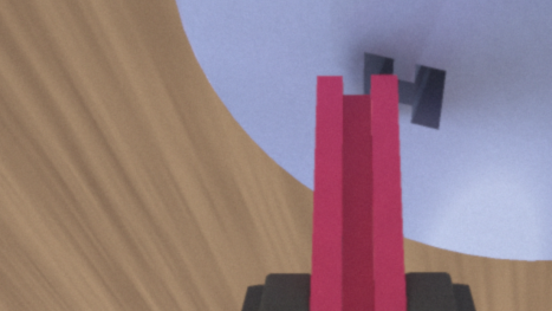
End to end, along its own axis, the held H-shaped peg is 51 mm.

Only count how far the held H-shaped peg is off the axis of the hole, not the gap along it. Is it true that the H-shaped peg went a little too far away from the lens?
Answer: Yes
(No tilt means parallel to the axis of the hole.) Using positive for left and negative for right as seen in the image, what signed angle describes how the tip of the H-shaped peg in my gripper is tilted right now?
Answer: 17°
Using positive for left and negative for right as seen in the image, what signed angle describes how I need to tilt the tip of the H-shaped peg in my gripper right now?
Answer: -17°
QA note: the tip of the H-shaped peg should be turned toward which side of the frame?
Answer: Right
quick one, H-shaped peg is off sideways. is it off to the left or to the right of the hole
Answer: to the left
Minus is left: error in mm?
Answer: -5.8 mm
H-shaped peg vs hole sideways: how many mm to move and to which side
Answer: 5.8 mm, right
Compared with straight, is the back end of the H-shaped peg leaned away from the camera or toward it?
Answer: Toward the camera
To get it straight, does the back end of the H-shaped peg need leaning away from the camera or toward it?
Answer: Away from the camera
